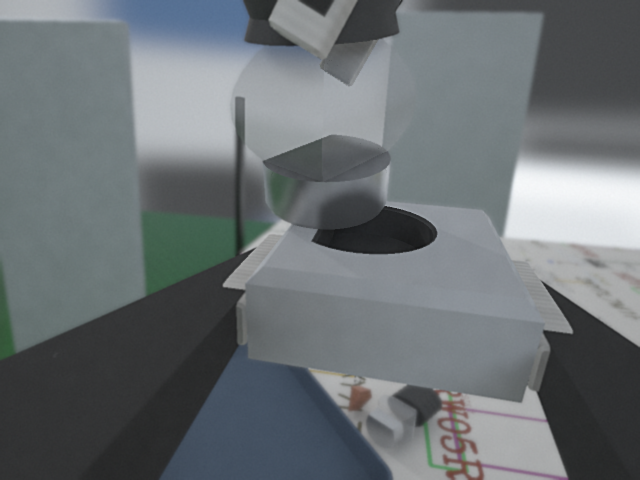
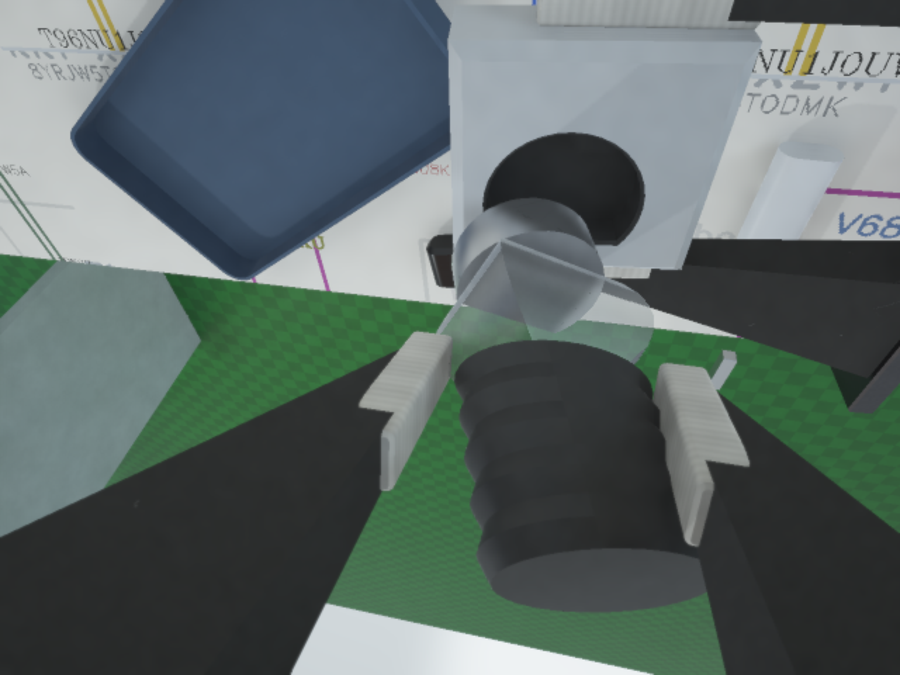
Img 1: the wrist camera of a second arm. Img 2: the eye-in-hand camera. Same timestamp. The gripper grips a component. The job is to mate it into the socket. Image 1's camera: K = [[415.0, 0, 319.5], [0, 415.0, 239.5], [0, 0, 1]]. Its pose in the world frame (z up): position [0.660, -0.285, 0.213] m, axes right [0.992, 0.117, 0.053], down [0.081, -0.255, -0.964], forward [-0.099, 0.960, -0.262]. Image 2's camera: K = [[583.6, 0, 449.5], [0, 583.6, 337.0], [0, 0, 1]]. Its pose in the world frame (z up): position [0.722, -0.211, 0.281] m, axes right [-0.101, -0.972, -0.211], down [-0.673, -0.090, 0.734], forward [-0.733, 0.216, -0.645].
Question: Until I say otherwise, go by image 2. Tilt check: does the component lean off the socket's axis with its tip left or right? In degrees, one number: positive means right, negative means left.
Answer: -10
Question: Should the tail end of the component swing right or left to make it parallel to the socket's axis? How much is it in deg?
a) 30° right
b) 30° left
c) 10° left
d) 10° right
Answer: c
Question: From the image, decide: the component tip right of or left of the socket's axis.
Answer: Left
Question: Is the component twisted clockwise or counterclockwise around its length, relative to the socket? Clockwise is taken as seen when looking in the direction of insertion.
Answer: Clockwise
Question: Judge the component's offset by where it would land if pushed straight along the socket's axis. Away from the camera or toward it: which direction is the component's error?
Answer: Away from the camera.
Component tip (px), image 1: (325, 199)
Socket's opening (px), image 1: (364, 224)
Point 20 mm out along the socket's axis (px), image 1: (373, 119)
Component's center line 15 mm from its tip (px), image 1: (326, 130)
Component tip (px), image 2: (520, 254)
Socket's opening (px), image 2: (562, 206)
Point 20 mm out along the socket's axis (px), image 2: (568, 284)
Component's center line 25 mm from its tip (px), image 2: (548, 357)
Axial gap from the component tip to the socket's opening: 2.3 mm
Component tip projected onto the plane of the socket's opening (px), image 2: (520, 246)
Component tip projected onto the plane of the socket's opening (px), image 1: (325, 210)
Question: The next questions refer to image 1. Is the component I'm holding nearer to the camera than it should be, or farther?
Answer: It's farther than it should be.
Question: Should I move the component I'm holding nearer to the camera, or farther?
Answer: I should move it nearer.
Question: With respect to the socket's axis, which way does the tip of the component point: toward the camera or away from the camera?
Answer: Away
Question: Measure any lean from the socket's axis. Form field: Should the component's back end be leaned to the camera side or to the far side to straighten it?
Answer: The back end should be leaned 10° to the far side.
